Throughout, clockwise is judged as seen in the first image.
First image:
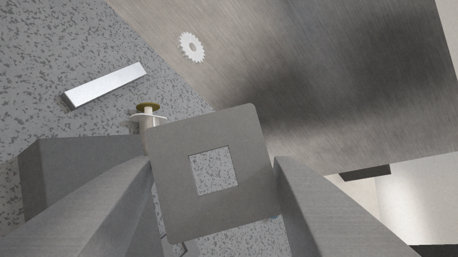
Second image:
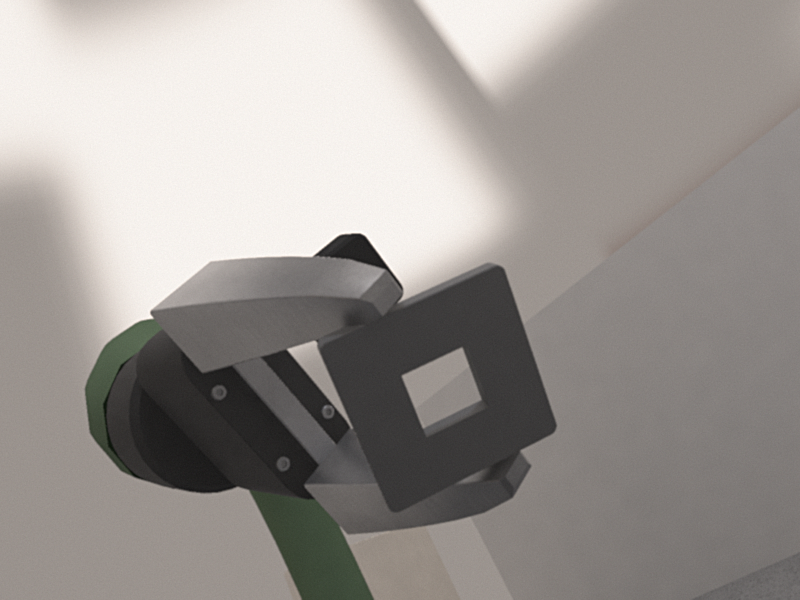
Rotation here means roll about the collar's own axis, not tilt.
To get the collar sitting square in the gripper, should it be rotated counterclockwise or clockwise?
clockwise
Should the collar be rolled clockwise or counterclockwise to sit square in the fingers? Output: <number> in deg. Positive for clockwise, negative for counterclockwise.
15
